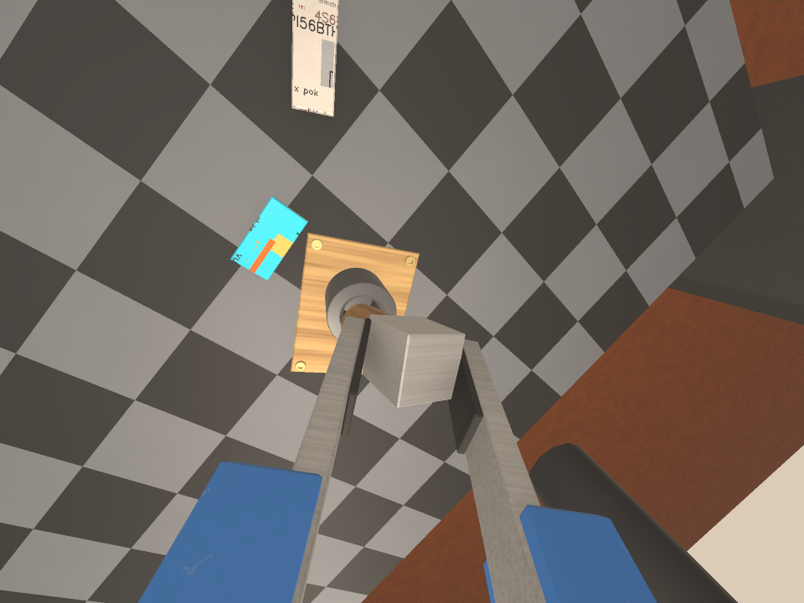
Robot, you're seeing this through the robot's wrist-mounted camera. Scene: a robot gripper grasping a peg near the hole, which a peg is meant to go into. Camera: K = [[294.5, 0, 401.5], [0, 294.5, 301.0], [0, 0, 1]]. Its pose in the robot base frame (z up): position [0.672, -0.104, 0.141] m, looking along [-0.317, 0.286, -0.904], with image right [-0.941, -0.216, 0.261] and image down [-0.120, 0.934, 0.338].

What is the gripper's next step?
Swing the peg's tail end 17° left and 3° away from the camera, pivoting on its tip. Shift the peg 2.7 mm right and 2.2 mm away from the camera. Then push it straight in.
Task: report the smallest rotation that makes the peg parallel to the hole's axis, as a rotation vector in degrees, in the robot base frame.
[-10, 14, 0]
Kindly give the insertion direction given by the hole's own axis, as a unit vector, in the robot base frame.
[0.00, 0.00, -1.00]
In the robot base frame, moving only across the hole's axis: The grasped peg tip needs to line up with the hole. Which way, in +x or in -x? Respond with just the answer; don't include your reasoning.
-x
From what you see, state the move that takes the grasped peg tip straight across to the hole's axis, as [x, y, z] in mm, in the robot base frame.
[-3.4, 0.8, 0.0]
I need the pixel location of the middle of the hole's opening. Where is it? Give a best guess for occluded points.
(362, 316)
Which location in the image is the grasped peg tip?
(359, 323)
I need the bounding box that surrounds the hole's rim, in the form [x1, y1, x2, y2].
[343, 297, 381, 333]
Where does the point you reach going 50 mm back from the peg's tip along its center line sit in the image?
(417, 359)
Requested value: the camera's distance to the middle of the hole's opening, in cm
15.5 cm
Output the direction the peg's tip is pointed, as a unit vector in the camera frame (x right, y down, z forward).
[-0.51, -0.18, 0.84]
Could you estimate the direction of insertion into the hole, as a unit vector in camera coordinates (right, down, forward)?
[-0.26, -0.34, 0.90]
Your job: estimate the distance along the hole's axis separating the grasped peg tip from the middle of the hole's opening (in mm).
11.5 mm
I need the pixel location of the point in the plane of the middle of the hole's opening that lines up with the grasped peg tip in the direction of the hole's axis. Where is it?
(356, 314)
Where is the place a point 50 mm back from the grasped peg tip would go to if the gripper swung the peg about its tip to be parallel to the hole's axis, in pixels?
(379, 384)
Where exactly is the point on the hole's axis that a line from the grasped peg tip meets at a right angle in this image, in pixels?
(366, 325)
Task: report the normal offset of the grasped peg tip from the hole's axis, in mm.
3.5 mm
